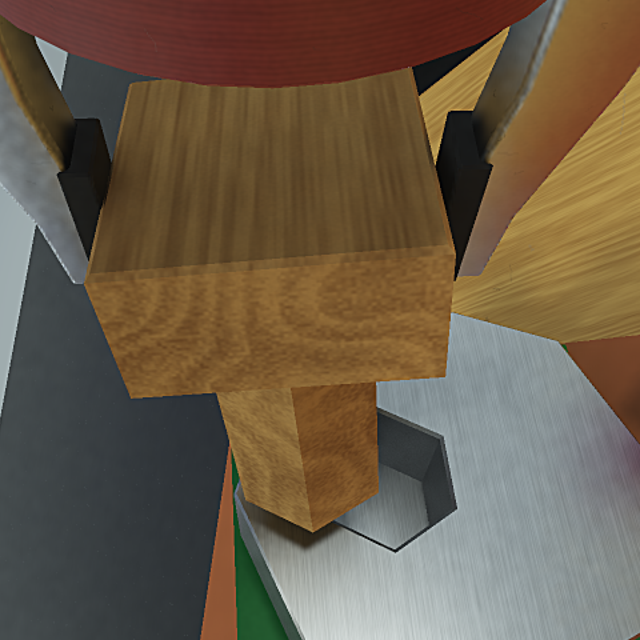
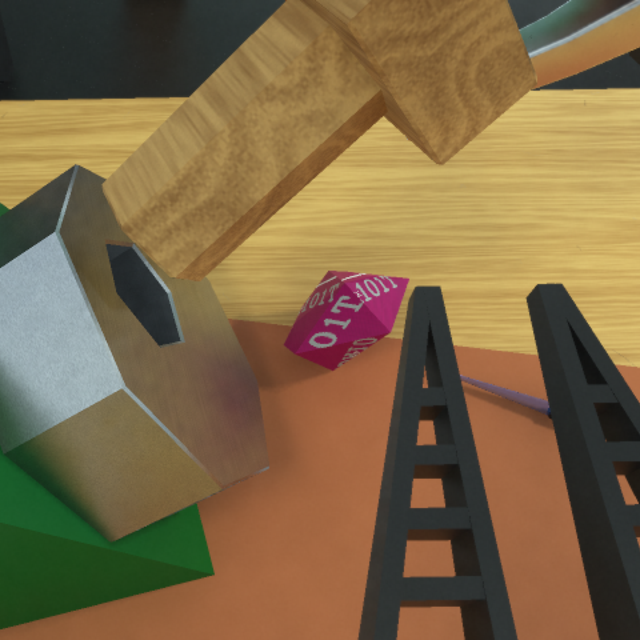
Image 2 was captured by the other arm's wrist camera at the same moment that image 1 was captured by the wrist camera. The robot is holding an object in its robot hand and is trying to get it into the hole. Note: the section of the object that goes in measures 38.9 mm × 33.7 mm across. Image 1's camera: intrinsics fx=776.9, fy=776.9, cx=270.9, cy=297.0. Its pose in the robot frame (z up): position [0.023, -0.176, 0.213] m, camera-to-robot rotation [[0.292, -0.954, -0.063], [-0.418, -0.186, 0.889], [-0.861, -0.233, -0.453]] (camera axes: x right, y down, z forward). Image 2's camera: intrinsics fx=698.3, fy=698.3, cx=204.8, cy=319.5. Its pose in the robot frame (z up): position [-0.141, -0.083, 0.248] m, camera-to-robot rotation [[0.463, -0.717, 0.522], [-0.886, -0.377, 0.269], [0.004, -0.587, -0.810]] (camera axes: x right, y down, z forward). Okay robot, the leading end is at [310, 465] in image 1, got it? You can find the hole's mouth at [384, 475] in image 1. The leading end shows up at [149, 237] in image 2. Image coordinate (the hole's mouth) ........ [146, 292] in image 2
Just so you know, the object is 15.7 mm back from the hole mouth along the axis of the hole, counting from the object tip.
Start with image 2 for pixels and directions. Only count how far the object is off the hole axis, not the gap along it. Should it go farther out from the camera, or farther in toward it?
Farther out from the camera, 17 mm.
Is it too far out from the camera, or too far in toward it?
Too far in toward the camera, 17 mm.
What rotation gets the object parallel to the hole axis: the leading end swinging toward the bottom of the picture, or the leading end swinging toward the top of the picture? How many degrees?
11° up
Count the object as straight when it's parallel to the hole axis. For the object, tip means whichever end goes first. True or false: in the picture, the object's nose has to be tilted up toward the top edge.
True
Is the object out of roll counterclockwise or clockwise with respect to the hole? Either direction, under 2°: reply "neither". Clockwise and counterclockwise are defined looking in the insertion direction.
Clockwise
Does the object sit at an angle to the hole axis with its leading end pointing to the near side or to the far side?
Near side
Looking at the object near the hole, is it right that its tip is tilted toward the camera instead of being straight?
Yes
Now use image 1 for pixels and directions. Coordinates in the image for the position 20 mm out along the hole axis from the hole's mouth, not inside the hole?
[392, 448]
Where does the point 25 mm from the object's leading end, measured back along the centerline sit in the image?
[302, 410]
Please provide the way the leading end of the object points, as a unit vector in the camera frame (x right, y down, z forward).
[0.11, 0.68, 0.72]
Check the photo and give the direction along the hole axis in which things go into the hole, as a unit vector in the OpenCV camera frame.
[0.02, 0.54, 0.84]
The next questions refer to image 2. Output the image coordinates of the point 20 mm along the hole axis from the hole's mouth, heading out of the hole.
[199, 260]
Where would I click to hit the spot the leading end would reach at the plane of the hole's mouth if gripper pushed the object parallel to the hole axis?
[105, 264]
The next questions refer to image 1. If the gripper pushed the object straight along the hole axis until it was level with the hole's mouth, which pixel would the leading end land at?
[309, 485]
